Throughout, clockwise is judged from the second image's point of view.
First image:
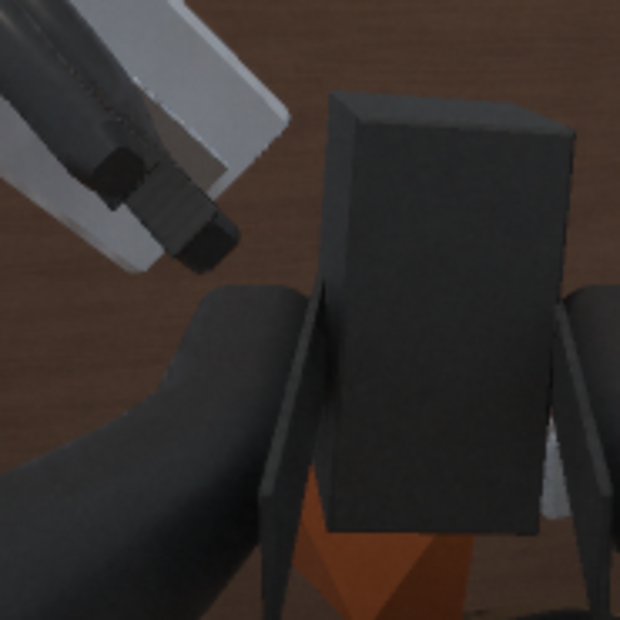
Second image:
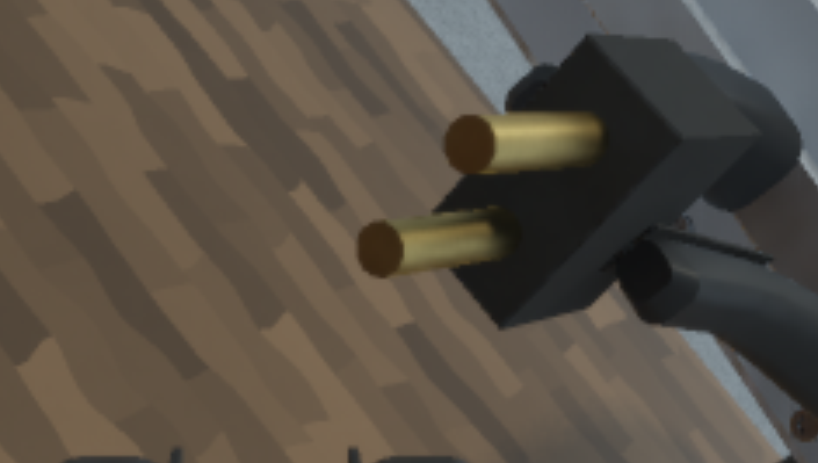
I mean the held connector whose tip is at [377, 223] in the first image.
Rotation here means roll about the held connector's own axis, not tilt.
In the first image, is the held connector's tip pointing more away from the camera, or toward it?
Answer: away

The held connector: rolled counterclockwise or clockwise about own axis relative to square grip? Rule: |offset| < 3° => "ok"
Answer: counterclockwise

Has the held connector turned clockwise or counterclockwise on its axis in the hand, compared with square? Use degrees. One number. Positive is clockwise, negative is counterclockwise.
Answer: -5

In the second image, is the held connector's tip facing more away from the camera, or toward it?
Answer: toward
